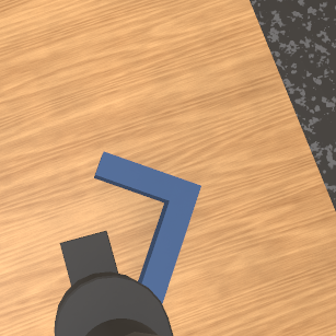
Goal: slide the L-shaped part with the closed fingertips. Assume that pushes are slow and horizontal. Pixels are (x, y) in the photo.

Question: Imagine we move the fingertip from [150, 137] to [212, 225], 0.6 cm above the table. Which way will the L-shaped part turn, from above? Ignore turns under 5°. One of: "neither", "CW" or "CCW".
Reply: CW
